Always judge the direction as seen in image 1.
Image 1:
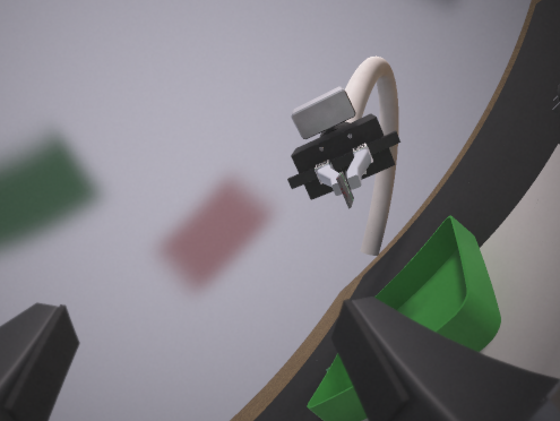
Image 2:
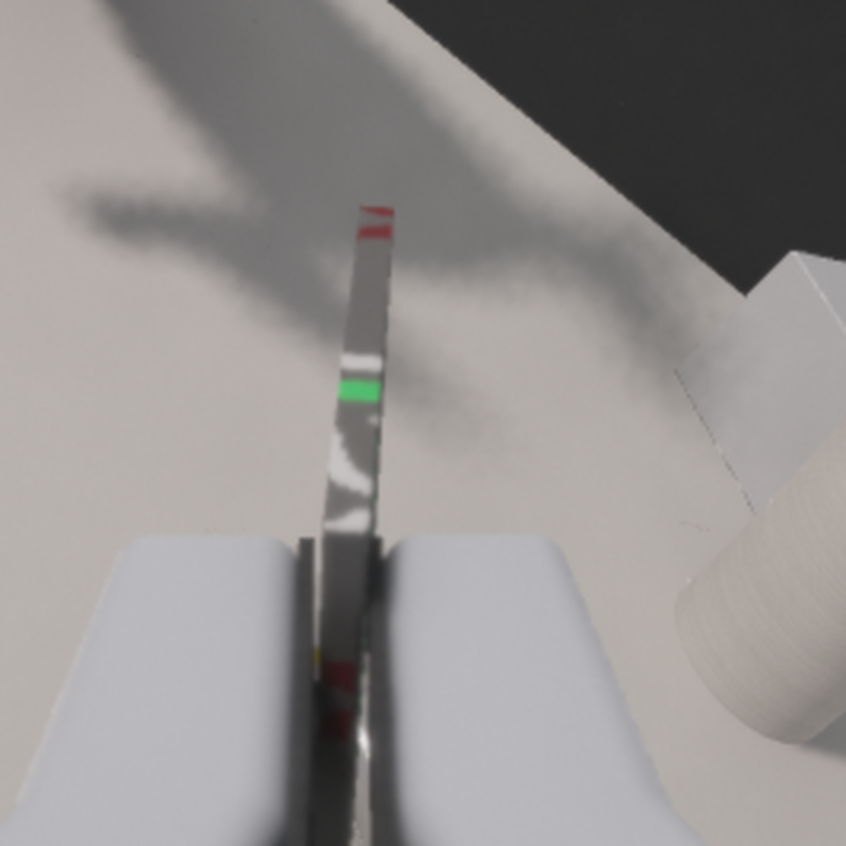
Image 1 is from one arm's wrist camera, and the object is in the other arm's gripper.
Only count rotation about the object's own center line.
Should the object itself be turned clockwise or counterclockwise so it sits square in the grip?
clockwise
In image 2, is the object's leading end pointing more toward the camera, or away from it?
away
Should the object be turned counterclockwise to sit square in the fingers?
no
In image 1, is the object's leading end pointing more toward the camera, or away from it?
toward
